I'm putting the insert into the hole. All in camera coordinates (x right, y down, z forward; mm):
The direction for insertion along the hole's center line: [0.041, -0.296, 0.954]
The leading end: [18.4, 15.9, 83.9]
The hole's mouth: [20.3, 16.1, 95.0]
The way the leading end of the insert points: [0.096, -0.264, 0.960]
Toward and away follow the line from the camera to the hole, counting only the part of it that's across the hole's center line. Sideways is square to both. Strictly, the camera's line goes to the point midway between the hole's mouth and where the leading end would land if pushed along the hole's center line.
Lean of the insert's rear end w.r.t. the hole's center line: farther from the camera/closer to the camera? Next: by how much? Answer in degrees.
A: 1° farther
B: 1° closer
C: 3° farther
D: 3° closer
D

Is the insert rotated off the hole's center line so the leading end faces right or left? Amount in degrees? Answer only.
2° right

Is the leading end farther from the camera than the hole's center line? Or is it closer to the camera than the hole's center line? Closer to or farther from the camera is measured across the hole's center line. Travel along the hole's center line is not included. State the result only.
Closer

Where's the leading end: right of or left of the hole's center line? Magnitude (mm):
0.2 mm left
